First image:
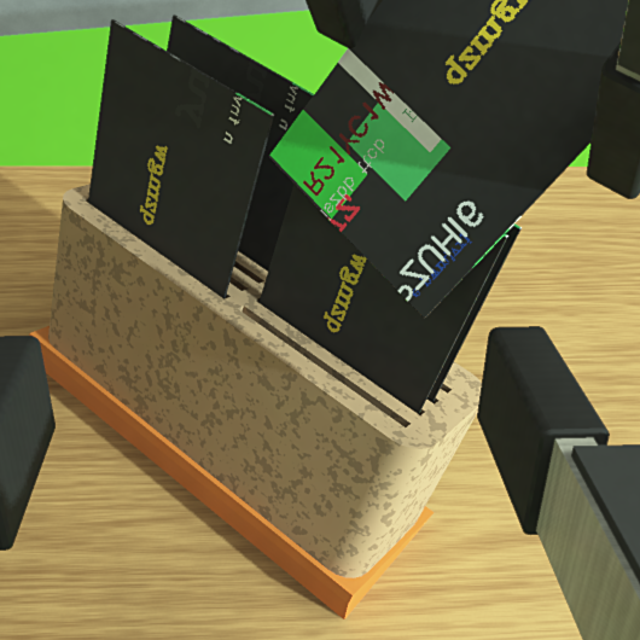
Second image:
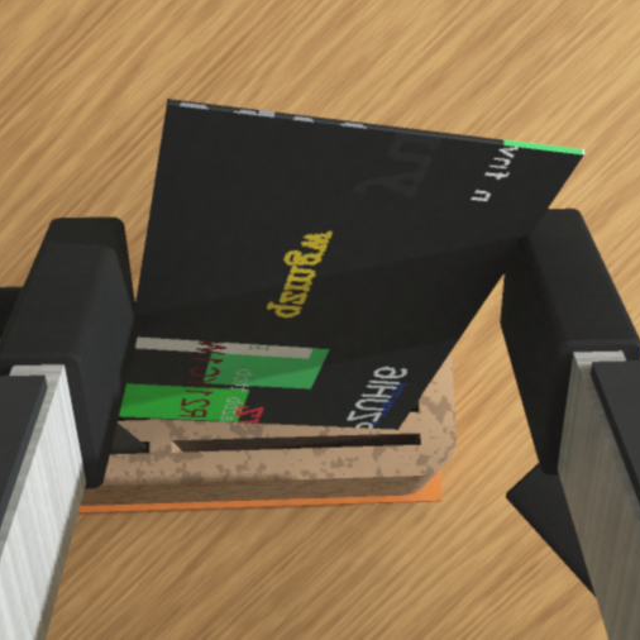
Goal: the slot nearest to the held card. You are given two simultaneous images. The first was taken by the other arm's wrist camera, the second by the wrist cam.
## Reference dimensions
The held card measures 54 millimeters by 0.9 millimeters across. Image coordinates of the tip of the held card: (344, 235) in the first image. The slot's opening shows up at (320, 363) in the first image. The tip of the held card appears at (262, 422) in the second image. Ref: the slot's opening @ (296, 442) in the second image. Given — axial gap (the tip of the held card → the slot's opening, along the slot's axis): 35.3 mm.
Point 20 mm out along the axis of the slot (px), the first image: (344, 300)
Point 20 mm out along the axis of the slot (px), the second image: (293, 429)
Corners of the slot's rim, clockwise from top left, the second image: (171, 440), (420, 432), (421, 445), (171, 452)
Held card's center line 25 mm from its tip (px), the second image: (288, 360)
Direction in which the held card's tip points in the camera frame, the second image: [-0.26, 0.52, 0.81]
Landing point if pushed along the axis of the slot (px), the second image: (272, 446)
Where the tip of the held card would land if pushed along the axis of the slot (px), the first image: (302, 353)

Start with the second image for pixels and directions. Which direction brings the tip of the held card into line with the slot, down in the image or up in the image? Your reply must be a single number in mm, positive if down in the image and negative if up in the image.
-1

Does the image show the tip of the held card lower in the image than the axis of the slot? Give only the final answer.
Yes

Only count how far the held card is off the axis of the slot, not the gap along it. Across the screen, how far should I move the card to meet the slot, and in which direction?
5 mm to the right

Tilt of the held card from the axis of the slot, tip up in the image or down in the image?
Down

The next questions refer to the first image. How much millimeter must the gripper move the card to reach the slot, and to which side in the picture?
5 mm to the right

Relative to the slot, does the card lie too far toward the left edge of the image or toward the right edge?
It lies too far toward the left edge.

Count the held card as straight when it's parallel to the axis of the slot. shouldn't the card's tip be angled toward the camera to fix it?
no
